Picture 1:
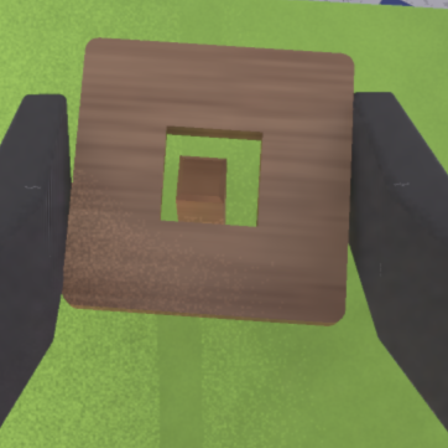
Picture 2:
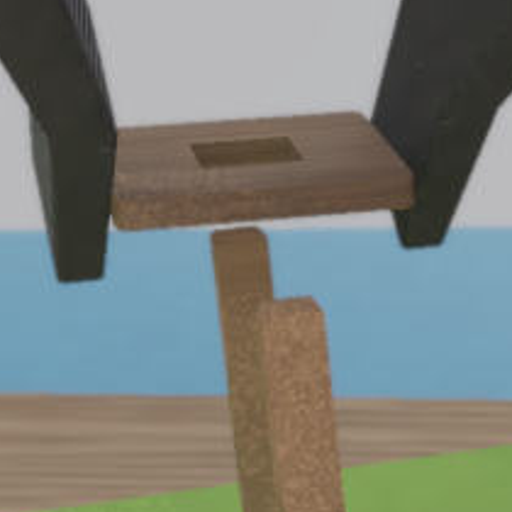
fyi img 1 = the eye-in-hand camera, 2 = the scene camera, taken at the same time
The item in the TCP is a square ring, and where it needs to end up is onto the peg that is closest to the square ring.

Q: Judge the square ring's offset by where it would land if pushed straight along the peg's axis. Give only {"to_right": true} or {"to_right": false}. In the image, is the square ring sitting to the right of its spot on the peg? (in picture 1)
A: {"to_right": true}
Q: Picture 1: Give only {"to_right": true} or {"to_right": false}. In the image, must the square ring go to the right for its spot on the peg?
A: {"to_right": false}
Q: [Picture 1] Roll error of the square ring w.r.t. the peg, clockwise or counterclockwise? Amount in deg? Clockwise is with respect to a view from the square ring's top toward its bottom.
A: 1 degree counterclockwise
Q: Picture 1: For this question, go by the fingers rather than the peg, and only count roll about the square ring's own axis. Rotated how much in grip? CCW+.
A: -5°
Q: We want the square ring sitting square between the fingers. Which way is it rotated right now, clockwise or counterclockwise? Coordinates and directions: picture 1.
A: Right now it's rotated clockwise, by 5°.
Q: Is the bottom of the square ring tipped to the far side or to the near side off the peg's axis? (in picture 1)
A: far side
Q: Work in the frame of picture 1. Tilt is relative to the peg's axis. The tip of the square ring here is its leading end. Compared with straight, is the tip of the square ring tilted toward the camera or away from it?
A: The tip is tilted 6° away from the camera.
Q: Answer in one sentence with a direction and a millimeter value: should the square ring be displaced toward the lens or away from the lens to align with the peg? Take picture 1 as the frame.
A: It should be displaced 3.4 mm away from the lens.
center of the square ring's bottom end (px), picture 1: (211, 183)
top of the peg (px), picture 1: (201, 177)
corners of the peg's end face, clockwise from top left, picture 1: (184, 158), (221, 161), (218, 196), (181, 193)
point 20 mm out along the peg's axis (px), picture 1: (199, 121)
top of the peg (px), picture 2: (237, 230)
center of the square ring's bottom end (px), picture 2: (247, 183)
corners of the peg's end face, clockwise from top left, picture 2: (214, 229), (255, 225), (261, 231), (219, 236)
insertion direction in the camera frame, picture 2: [0.06, 0.96, 0.28]
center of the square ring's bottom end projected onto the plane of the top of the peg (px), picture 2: (253, 233)
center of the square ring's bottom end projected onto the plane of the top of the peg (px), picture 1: (211, 199)
